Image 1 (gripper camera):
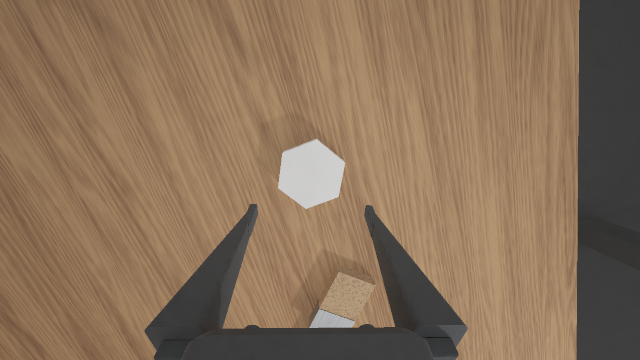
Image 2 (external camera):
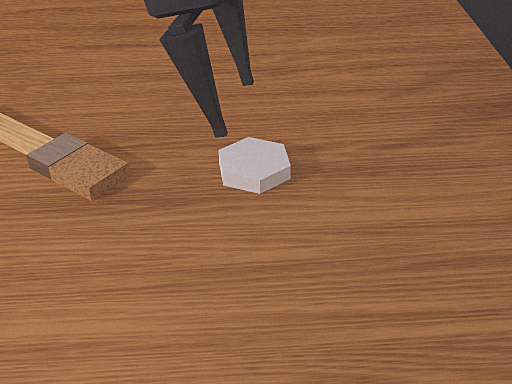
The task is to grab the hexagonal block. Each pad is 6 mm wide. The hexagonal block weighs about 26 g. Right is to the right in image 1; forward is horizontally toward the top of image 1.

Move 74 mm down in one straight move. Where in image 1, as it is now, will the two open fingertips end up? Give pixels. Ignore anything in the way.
(275, 180) and (348, 181)

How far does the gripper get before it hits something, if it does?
About 55 mm
